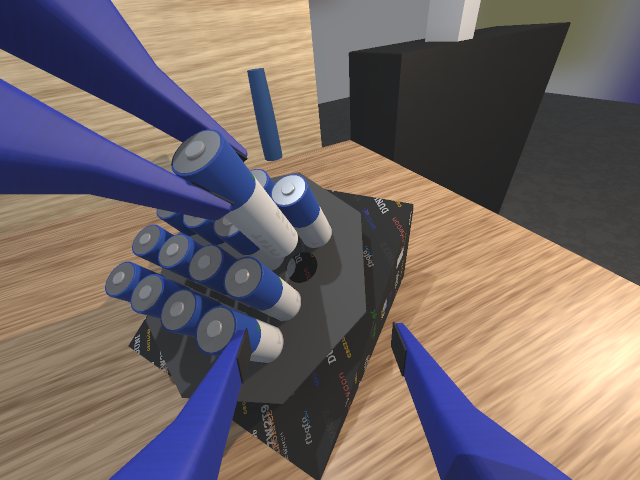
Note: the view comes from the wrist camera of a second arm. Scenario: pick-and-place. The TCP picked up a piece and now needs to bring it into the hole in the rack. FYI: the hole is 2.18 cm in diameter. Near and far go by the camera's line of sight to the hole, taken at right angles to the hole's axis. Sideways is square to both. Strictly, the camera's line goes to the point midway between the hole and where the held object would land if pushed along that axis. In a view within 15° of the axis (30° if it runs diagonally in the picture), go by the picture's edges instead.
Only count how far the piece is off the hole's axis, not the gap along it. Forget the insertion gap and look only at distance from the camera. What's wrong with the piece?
Too far from the camera.
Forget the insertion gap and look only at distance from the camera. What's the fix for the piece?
Move it toward the camera.
